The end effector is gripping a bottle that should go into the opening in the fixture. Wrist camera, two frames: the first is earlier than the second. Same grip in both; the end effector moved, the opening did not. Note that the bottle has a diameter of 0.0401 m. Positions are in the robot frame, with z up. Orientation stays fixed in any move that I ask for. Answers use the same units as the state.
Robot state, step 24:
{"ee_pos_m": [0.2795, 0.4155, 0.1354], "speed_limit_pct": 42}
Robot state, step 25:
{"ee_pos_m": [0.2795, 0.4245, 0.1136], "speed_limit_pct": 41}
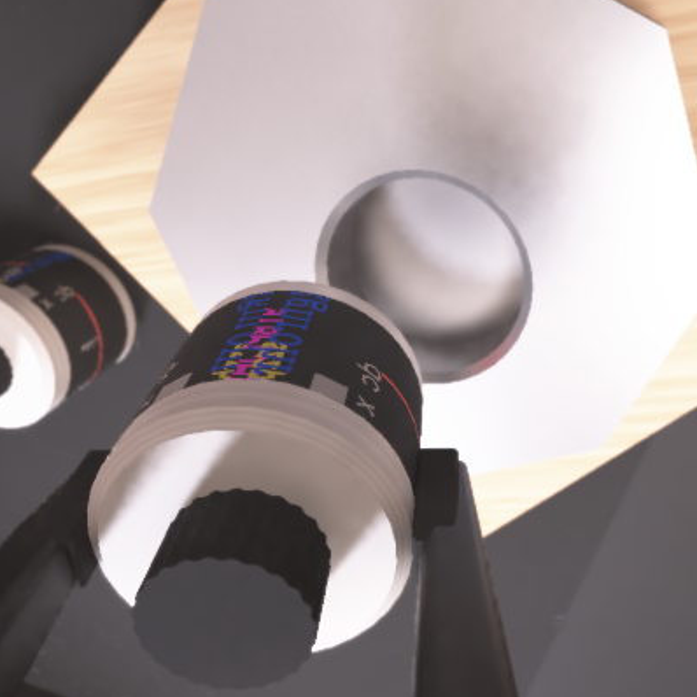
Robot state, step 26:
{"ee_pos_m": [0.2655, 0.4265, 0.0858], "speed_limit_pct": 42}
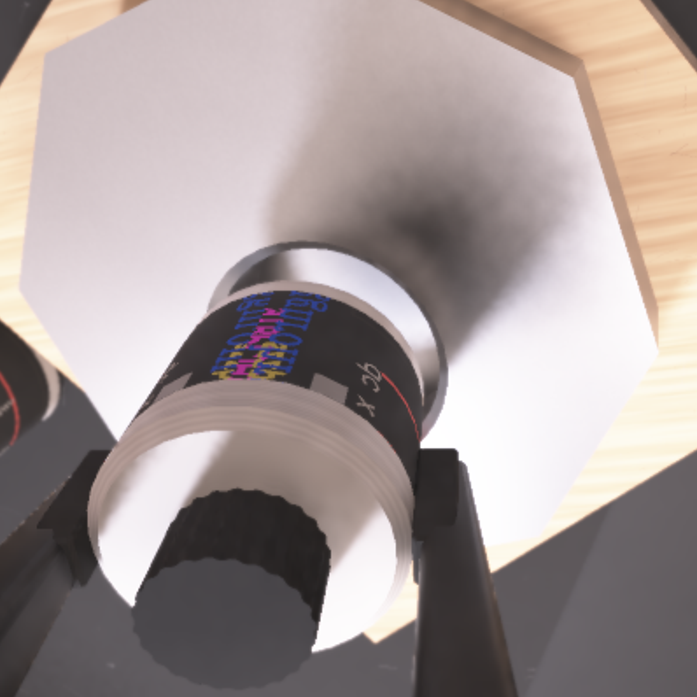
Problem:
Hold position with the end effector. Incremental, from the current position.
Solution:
[0.0000, 0.0000, 0.0000]
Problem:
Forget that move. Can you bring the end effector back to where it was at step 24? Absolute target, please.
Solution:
[0.2795, 0.4155, 0.1354]
